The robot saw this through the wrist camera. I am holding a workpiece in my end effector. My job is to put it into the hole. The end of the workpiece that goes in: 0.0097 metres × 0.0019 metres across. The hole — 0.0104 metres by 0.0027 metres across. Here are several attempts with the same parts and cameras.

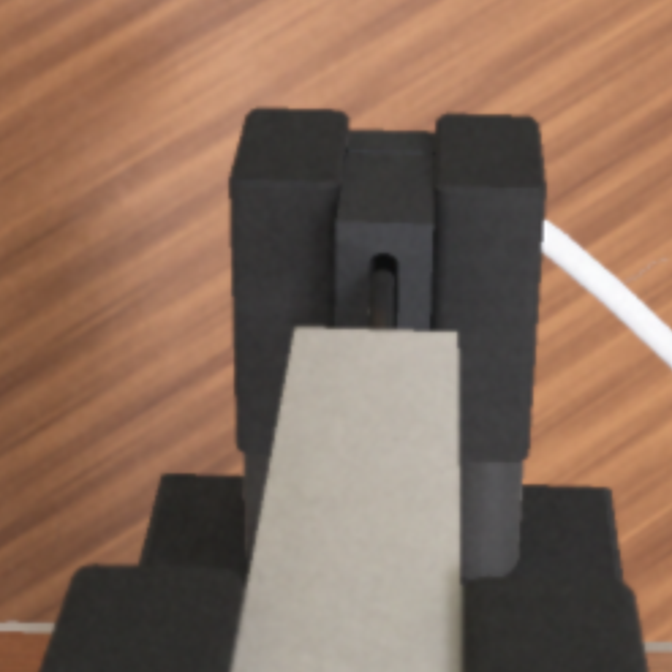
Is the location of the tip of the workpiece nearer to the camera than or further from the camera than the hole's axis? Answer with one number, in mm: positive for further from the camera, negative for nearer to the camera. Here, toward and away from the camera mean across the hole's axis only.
0
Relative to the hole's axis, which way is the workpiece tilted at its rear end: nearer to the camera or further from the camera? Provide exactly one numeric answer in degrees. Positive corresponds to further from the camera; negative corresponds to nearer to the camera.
0
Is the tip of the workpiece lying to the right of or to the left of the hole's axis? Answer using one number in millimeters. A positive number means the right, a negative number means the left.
0
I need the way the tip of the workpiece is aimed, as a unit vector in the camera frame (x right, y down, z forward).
[0.01, -0.36, 0.93]

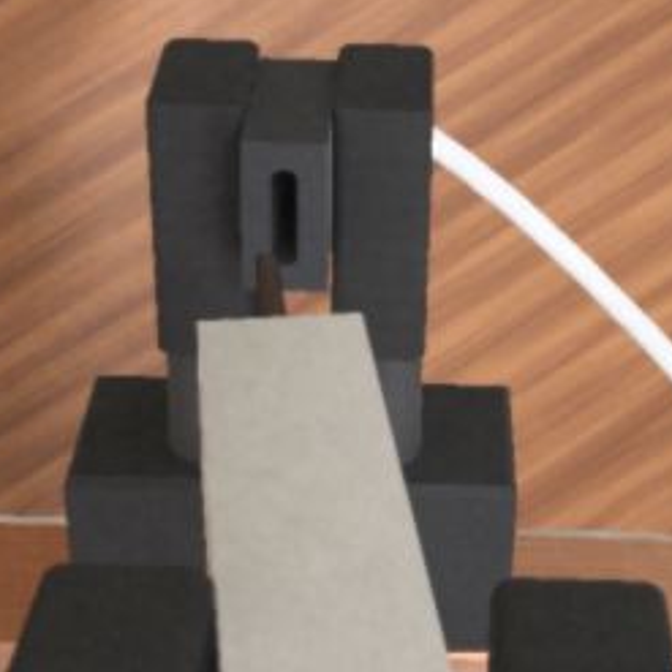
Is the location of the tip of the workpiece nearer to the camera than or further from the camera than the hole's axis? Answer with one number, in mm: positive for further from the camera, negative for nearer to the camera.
-2
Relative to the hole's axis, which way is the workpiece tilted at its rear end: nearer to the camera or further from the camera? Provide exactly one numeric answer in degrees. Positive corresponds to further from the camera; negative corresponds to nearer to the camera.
-2
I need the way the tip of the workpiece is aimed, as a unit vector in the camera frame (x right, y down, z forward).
[-0.16, -0.40, 0.90]

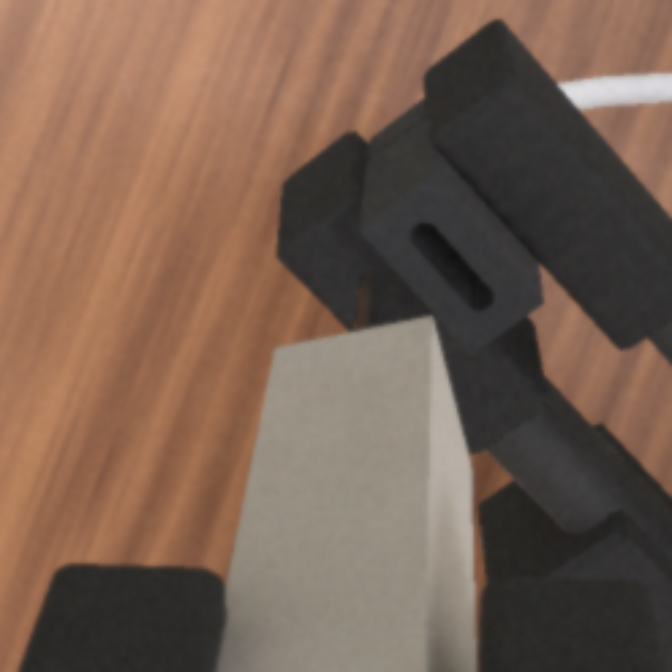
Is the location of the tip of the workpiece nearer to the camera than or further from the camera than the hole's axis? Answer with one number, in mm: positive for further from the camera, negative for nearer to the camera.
2
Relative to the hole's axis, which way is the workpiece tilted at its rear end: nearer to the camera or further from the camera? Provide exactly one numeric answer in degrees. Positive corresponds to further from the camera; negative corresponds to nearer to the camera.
0
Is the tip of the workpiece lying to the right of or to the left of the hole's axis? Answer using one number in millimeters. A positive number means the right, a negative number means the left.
-6
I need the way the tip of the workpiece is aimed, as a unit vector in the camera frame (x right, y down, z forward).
[0.01, -0.36, 0.93]

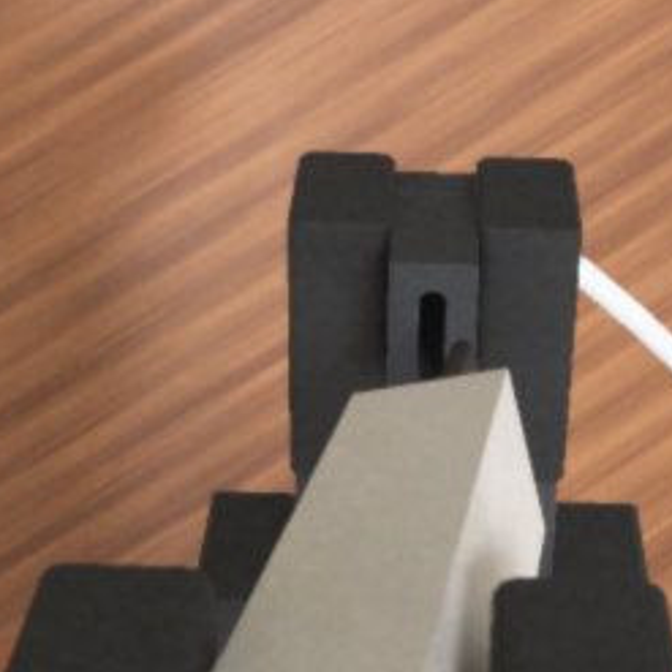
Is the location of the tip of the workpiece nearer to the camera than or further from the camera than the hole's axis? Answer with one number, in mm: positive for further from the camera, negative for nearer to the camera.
-2
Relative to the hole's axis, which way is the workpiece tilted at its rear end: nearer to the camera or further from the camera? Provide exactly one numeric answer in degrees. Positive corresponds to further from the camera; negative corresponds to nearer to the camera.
-8
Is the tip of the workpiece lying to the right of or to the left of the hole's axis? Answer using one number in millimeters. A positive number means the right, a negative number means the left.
4
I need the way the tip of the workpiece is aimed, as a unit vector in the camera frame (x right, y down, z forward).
[0.15, -0.24, 0.96]

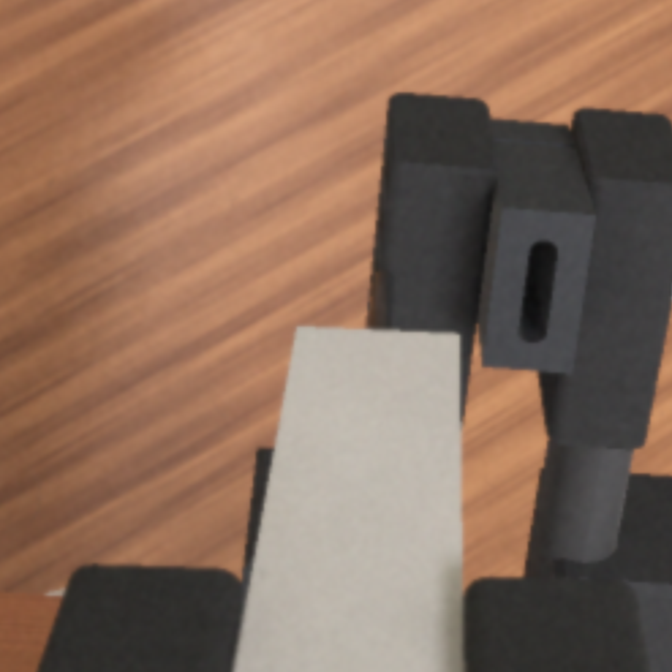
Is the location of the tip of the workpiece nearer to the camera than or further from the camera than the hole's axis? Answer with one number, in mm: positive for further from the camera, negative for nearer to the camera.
-2
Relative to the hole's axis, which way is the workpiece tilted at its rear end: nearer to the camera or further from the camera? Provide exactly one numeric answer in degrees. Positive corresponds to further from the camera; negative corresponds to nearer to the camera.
-1
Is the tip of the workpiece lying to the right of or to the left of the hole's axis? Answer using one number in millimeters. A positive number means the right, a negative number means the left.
-14
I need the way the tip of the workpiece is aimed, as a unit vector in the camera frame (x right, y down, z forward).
[0.01, -0.36, 0.93]

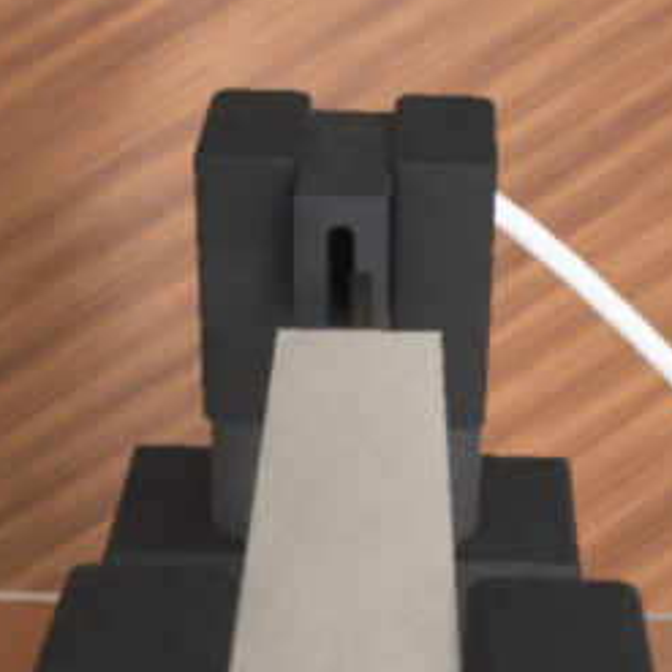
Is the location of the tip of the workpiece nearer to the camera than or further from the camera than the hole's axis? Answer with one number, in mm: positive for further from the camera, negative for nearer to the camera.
-1
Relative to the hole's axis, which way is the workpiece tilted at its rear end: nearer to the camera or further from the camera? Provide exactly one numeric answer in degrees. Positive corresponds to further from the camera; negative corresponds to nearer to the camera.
0
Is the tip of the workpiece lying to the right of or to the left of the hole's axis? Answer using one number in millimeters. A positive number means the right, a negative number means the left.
2
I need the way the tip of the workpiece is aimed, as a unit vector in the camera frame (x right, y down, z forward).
[-0.02, -0.36, 0.93]

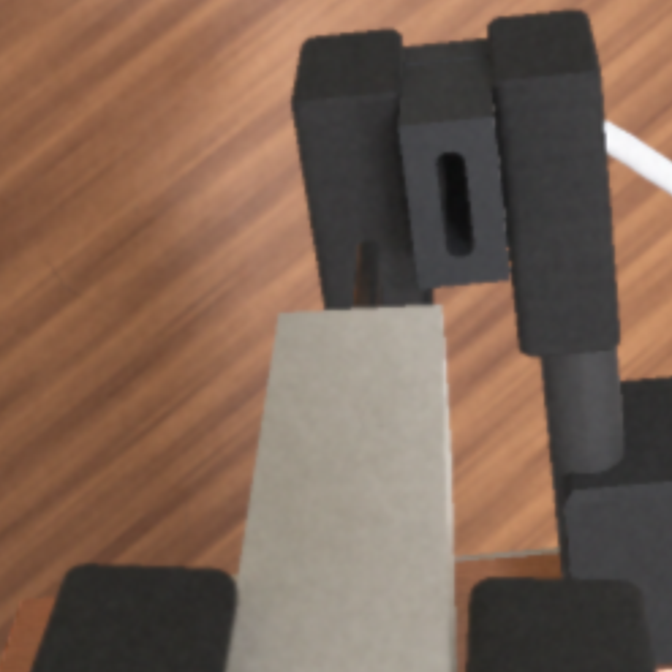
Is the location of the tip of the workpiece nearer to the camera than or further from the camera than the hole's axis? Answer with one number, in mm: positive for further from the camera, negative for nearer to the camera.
5
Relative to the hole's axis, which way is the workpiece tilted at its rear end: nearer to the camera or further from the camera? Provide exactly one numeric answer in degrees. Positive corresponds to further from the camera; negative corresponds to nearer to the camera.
3
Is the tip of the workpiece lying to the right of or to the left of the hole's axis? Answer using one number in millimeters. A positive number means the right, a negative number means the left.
-7
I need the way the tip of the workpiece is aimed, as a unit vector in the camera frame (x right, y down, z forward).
[0.00, -0.42, 0.91]

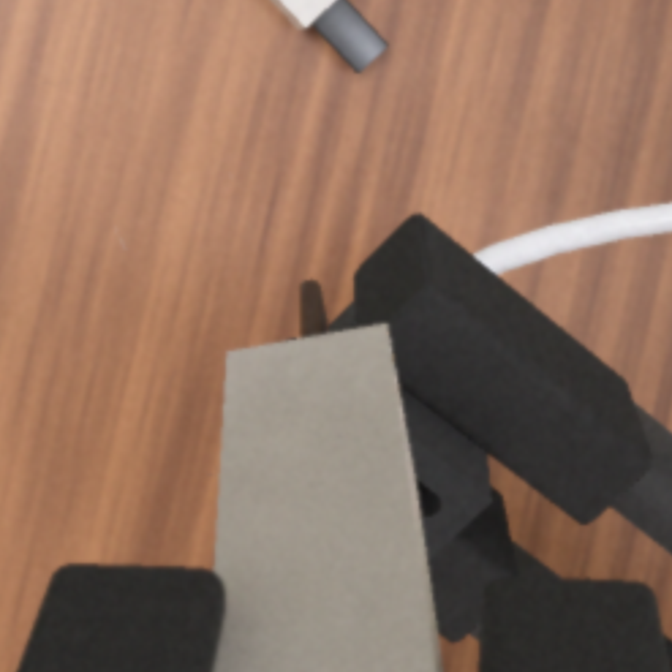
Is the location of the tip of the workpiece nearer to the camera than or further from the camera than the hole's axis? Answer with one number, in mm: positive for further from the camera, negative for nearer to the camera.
-15
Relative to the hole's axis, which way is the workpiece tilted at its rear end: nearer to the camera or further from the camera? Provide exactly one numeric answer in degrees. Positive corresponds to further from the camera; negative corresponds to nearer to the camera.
0
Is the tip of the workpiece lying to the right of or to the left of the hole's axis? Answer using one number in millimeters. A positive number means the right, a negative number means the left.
-8
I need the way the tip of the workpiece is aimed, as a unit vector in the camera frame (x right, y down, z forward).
[-0.08, -0.35, 0.93]
